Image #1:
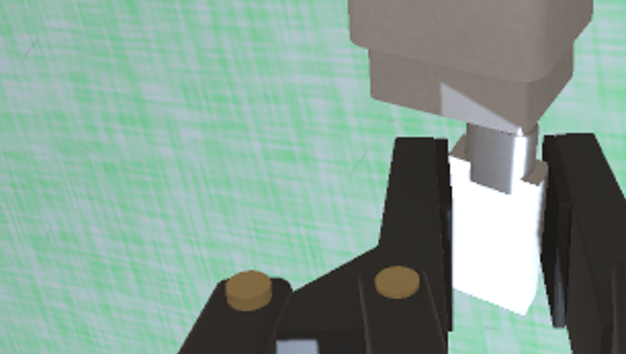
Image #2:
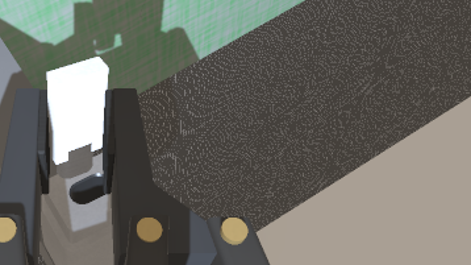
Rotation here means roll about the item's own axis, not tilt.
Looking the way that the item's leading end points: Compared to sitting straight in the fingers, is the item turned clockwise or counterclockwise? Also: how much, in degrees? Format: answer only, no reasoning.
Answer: Counterclockwise, 28°
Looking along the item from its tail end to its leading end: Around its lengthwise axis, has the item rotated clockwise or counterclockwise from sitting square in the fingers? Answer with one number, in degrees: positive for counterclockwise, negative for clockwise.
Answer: 28
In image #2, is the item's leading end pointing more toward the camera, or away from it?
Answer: Away
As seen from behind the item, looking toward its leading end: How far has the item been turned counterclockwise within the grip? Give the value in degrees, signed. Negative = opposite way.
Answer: 28
